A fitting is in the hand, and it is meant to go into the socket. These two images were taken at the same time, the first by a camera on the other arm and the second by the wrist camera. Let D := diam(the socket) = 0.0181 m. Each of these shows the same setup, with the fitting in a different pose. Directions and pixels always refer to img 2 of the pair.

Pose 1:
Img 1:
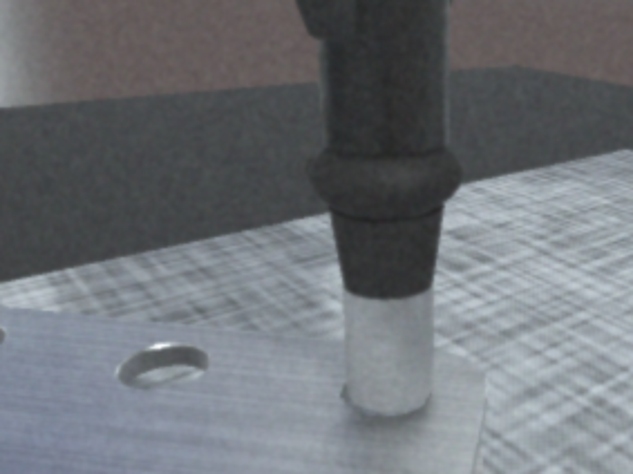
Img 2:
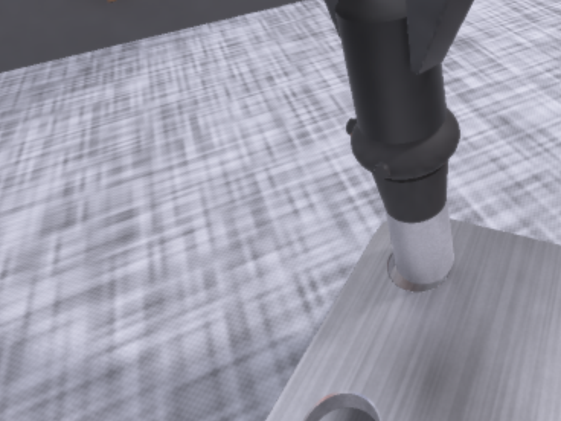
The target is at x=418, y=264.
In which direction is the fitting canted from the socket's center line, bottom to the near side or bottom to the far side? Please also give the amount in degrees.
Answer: far side, 0.7°

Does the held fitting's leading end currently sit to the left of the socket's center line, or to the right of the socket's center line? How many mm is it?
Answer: right, 1.9 mm

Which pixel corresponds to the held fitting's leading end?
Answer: x=424, y=259

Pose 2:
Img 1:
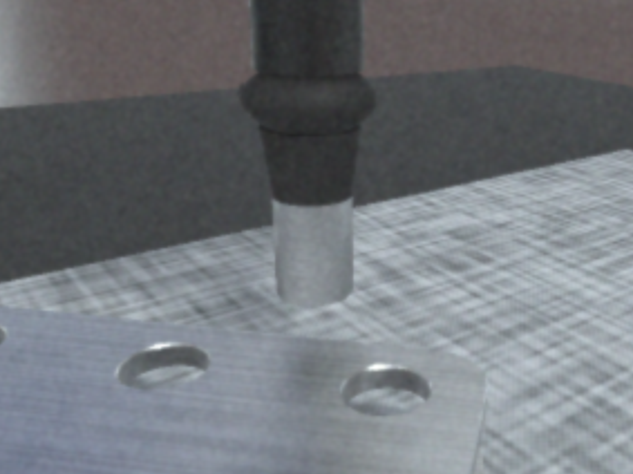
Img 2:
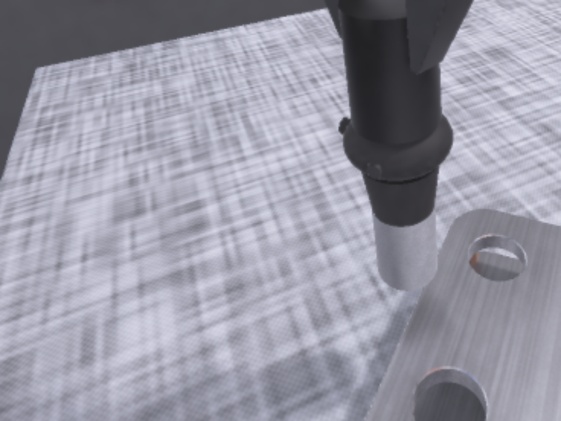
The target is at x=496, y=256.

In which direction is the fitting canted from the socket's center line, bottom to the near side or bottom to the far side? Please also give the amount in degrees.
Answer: 0.0°

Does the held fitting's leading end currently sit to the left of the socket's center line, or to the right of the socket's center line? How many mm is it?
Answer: left, 26.8 mm

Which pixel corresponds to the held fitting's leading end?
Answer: x=408, y=266

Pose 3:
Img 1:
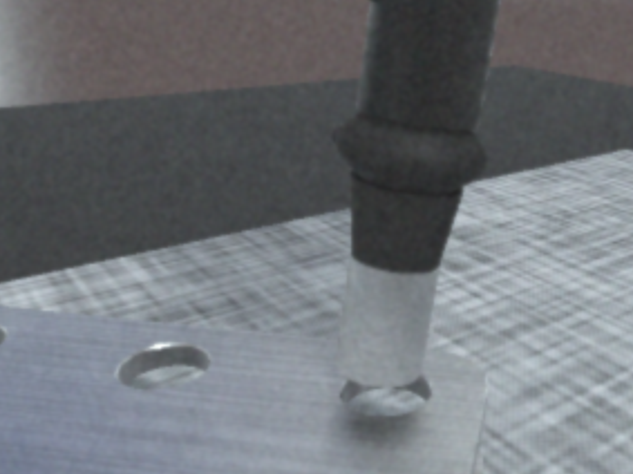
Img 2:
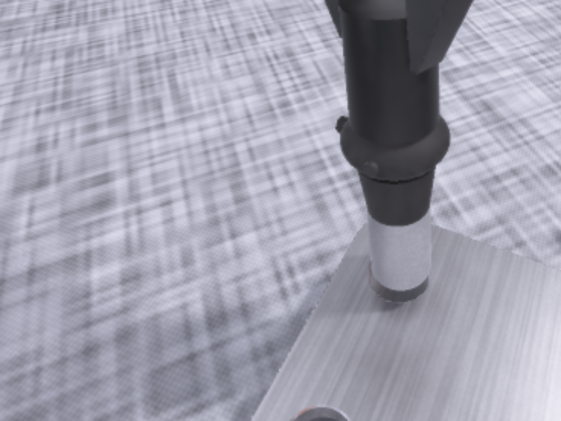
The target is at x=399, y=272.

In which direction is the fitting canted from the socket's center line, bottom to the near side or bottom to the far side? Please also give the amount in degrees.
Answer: near side, 8.6°

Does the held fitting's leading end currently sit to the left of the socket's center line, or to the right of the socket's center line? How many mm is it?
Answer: right, 0.6 mm

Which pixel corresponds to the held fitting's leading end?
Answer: x=401, y=266

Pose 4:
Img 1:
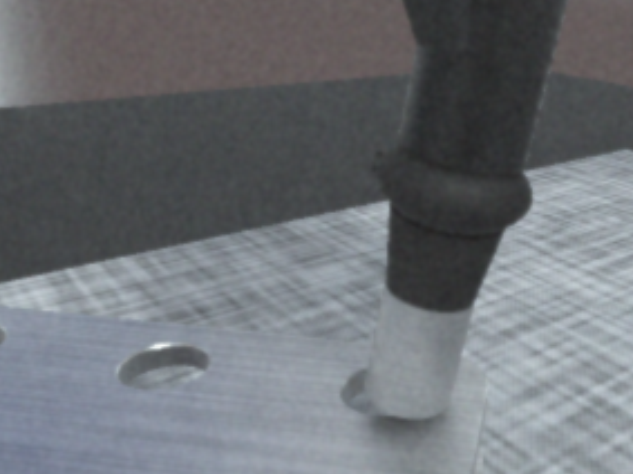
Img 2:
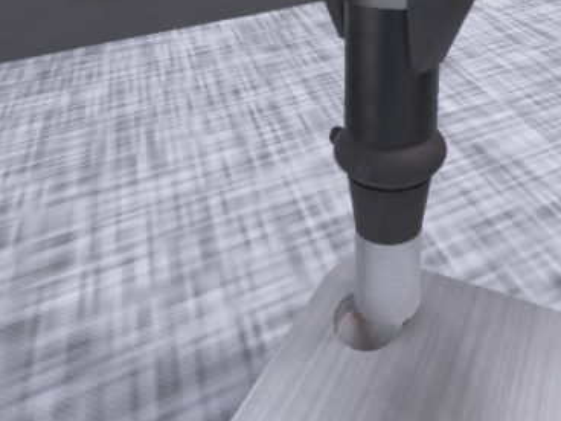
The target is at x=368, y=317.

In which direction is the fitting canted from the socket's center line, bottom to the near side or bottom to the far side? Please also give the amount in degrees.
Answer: near side, 9.5°

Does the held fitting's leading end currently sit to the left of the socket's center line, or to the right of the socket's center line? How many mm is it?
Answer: right, 5.1 mm

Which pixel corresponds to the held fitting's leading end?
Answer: x=386, y=301

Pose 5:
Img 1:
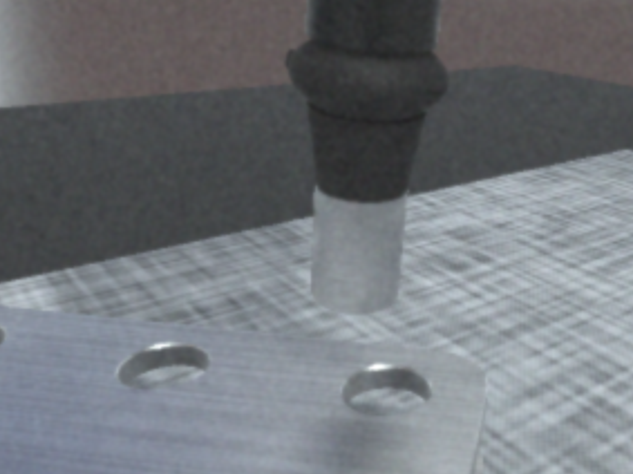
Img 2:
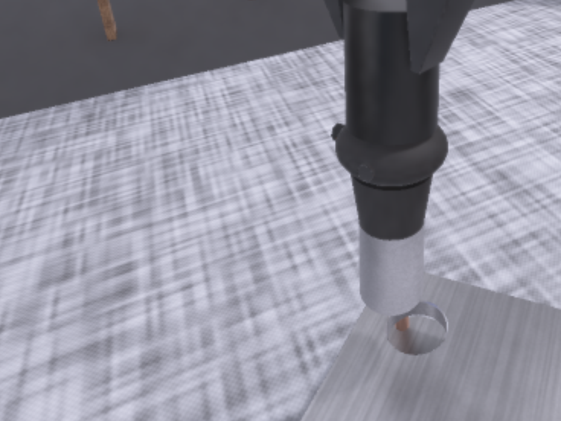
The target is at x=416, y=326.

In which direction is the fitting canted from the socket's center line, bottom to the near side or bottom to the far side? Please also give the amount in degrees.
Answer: near side, 3.2°

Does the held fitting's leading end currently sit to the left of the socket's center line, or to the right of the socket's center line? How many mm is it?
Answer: left, 6.3 mm

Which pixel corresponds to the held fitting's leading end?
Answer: x=391, y=291

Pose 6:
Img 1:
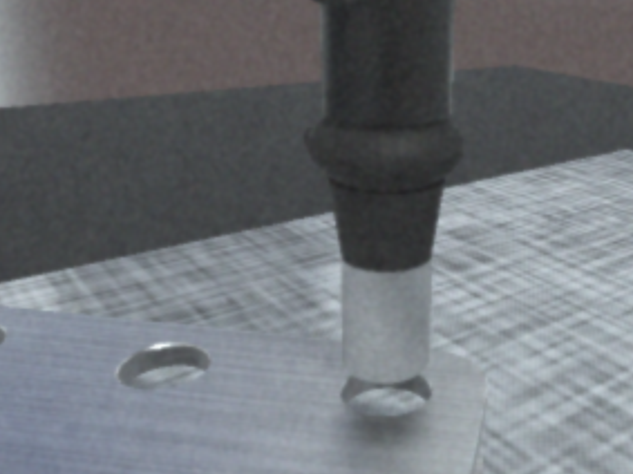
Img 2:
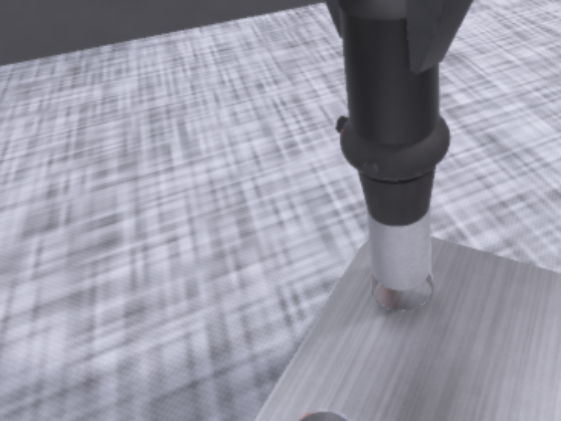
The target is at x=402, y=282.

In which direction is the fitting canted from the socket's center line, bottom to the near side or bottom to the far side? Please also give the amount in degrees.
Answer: 0.0°

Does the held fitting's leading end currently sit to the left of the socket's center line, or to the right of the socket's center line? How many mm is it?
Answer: 0.0 mm

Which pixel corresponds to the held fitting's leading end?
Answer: x=401, y=266
